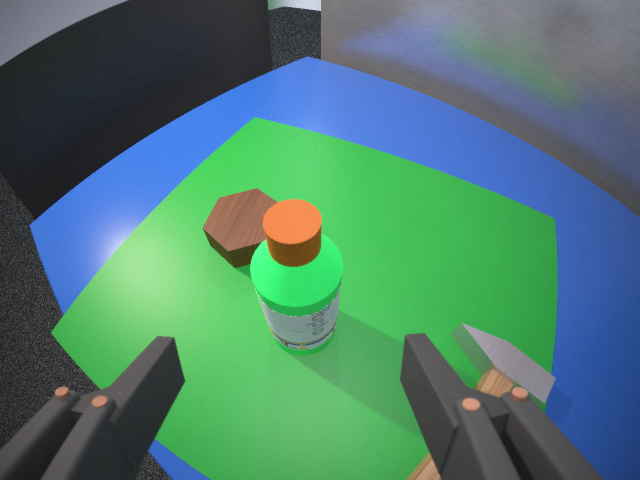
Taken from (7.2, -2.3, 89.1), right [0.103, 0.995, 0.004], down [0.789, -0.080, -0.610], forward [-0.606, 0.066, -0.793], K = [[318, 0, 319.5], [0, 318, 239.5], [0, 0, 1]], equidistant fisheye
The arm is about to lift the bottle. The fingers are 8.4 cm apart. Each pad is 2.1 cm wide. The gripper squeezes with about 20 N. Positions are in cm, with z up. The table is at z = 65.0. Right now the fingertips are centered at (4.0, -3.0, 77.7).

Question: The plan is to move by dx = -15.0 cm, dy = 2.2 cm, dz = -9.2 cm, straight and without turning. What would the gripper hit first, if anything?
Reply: The bottle
